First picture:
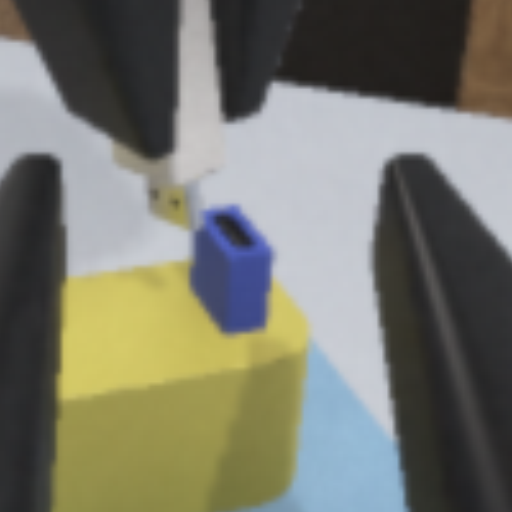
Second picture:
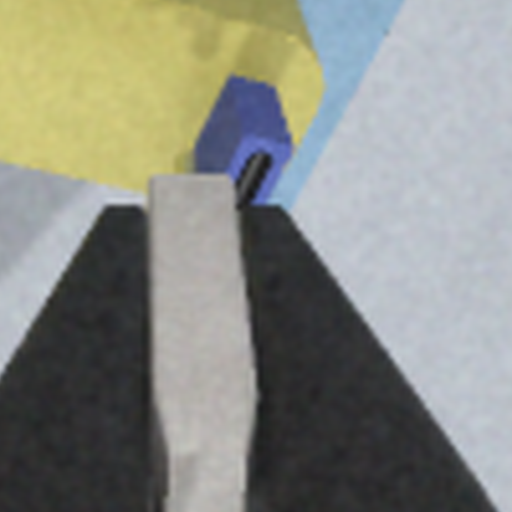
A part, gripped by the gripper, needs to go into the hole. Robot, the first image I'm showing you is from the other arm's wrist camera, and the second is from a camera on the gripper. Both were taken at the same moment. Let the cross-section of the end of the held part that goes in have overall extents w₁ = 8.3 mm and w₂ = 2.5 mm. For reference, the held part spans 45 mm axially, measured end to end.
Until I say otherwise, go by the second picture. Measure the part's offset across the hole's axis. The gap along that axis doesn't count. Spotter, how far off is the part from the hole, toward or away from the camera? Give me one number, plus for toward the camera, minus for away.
+3.8 mm
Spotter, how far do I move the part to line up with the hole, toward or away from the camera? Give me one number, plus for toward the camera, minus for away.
-3.8 mm
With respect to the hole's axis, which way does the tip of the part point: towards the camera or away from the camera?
away
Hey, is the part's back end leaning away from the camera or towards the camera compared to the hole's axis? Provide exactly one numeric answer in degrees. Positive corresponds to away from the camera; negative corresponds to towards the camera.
-9
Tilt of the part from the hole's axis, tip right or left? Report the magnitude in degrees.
4° right
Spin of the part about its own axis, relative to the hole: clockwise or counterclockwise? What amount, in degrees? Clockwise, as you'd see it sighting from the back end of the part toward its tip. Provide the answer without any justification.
20° counterclockwise
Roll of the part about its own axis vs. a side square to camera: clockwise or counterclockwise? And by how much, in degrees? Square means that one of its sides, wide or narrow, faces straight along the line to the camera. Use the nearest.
5° clockwise
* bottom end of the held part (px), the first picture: [176, 220]
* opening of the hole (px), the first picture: [233, 230]
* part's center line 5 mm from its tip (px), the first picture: [171, 180]
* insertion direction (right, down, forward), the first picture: [-0.04, 0.88, 0.48]
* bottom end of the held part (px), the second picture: [186, 185]
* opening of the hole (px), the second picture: [248, 184]
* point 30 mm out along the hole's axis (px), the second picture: [302, 399]
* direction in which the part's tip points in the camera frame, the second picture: [0.00, -0.56, 0.83]
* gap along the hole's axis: 2.6 mm
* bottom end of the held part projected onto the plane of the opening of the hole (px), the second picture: [183, 169]
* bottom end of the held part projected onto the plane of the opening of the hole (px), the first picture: [175, 239]
